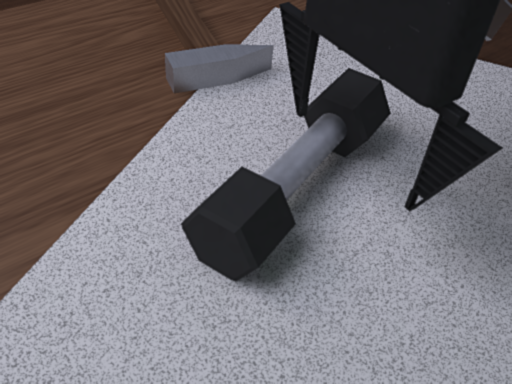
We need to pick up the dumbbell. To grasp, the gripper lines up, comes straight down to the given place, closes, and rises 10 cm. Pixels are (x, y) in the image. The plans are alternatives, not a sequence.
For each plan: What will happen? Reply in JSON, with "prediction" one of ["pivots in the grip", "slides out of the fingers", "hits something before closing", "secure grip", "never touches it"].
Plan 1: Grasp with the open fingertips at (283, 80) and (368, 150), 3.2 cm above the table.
{"prediction": "slides out of the fingers"}
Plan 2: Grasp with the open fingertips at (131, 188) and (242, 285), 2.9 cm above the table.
{"prediction": "never touches it"}
